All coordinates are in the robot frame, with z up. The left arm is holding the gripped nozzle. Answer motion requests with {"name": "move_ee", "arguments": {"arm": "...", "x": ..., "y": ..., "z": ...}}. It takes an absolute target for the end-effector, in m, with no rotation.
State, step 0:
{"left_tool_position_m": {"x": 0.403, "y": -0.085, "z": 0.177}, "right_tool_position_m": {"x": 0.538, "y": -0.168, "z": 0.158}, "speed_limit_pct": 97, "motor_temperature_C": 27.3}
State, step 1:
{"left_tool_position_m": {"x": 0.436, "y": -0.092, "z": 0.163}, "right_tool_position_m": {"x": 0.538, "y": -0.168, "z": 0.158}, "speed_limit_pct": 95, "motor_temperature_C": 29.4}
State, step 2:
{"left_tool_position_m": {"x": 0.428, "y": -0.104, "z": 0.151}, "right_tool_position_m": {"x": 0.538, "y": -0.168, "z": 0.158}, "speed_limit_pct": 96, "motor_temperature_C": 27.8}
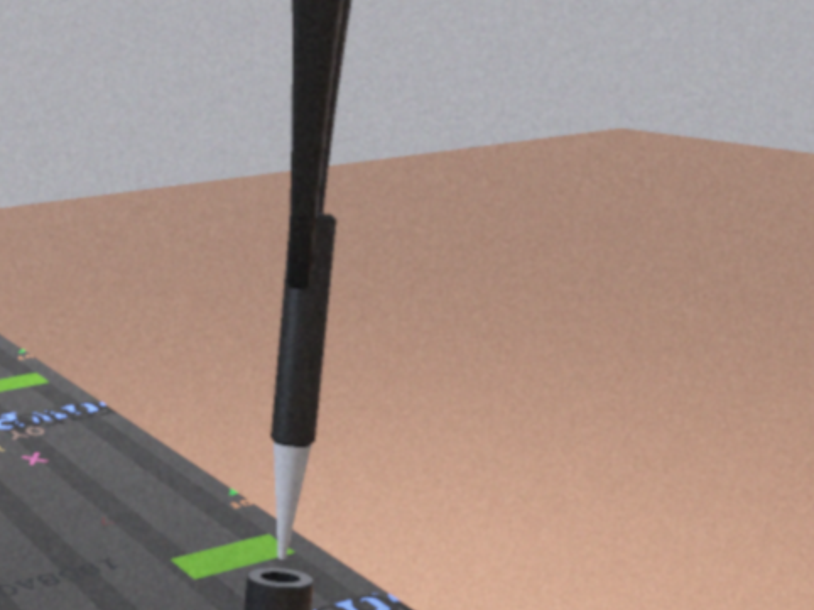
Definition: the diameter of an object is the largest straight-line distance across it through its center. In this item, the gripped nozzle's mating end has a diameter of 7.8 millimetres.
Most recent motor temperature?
27.8 C

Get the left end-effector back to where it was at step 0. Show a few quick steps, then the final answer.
Now at {"x": 0.428, "y": -0.104, "z": 0.151}
Move by {"x": -0.025, "y": 0.019, "z": 0.026}
x: 0.428 - 0.025 = 0.403
y: -0.104 + 0.019 = -0.085
z: 0.151 + 0.026 = 0.177
Final answer: {"name": "move_ee", "arguments": {"arm": "left", "x": 0.403, "y": -0.085, "z": 0.177}}

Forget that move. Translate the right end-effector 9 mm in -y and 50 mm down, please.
{"name": "move_ee", "arguments": {"arm": "right", "x": 0.538, "y": -0.177, "z": 0.108}}
